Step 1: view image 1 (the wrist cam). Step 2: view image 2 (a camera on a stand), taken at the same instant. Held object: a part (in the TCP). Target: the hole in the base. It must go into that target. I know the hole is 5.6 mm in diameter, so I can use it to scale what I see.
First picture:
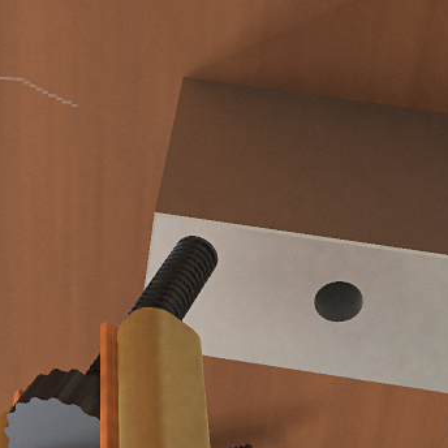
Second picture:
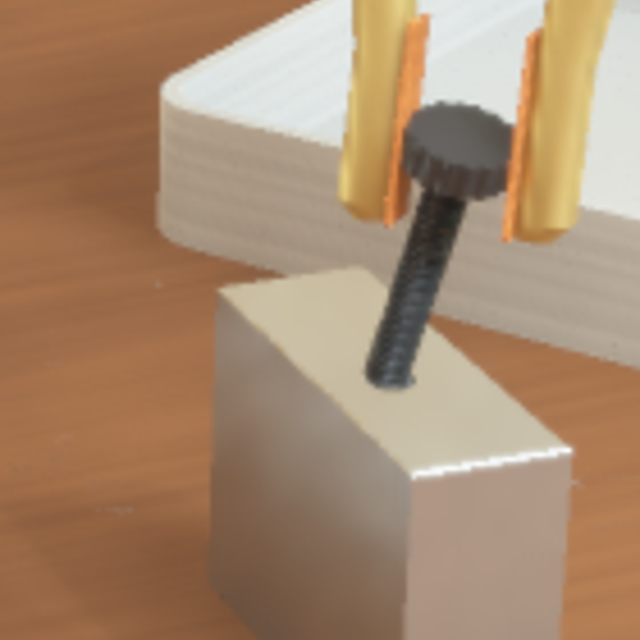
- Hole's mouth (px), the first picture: (338,301)
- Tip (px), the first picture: (197,254)
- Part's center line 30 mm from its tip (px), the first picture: (76,434)
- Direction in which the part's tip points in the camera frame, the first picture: [0.42, -0.61, 0.67]
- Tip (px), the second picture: (385,376)
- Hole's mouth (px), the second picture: (391,380)
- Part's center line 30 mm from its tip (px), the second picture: (459,153)
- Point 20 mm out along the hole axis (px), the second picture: (399,217)
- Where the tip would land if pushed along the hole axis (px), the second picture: (381,454)
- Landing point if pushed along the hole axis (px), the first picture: (203,211)

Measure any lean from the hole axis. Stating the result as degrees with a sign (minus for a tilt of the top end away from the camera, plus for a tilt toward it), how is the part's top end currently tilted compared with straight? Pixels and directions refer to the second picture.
+12°

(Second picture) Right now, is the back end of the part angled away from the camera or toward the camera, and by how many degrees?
Toward the camera, 12 degrees

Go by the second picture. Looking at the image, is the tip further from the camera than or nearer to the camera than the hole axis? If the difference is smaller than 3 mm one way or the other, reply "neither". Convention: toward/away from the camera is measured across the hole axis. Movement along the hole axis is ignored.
Nearer

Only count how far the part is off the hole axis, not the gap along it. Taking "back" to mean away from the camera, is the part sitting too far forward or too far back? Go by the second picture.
too far forward

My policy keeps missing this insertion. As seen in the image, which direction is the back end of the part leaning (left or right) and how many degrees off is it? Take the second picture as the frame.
Right, 12 degrees

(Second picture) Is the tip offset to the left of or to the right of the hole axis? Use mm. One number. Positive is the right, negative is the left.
-1

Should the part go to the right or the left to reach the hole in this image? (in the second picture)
The right

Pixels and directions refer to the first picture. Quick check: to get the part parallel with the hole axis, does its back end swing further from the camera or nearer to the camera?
Nearer

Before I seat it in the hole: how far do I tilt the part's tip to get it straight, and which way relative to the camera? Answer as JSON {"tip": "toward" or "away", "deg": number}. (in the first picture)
{"tip": "away", "deg": 4}

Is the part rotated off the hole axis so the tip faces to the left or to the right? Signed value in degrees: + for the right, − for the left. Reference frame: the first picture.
17

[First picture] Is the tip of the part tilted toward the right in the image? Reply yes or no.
yes
